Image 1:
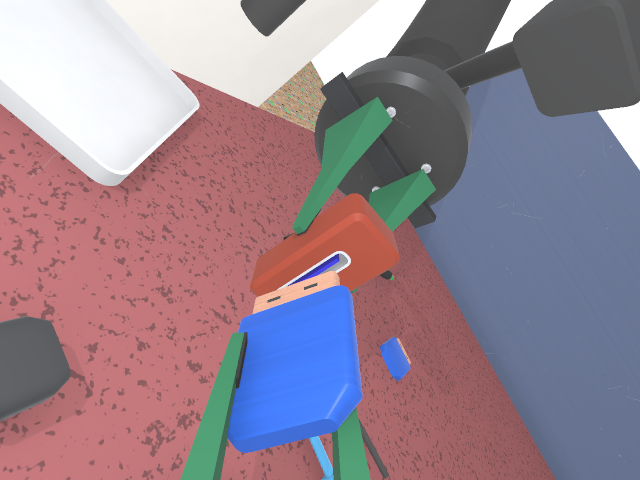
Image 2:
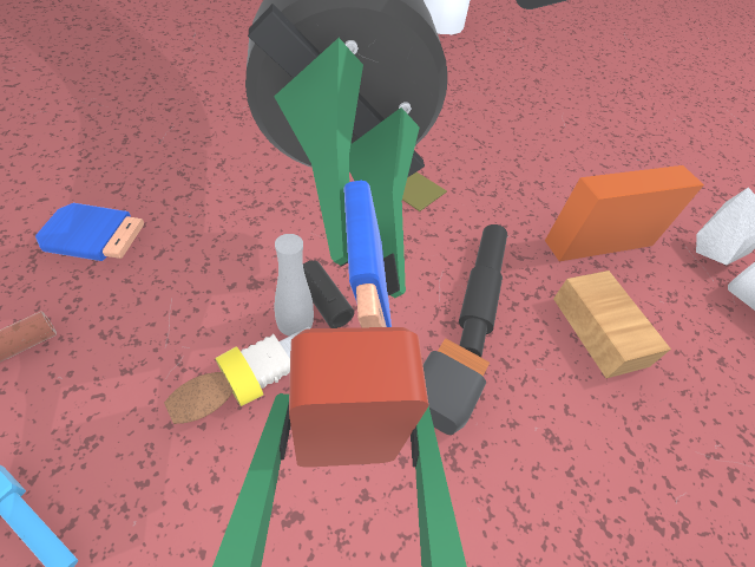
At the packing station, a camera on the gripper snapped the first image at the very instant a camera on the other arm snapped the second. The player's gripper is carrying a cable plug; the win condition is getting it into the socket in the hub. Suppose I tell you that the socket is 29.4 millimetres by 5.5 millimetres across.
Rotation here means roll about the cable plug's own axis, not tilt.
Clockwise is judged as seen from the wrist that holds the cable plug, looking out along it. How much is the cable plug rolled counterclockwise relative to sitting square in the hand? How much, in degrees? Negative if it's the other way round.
+30
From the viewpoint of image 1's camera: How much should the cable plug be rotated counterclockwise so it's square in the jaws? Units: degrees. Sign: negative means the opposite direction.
-30
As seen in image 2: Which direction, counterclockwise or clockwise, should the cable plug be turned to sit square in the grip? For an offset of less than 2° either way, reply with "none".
Counterclockwise
